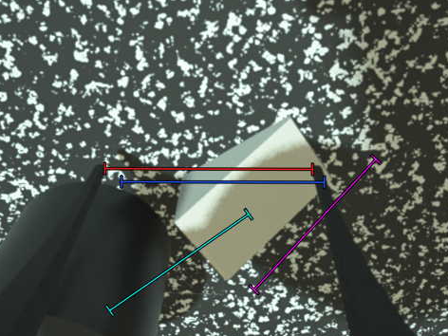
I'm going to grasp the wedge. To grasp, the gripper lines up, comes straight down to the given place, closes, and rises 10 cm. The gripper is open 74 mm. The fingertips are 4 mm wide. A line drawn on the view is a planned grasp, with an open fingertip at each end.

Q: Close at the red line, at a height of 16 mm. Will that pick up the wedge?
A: No
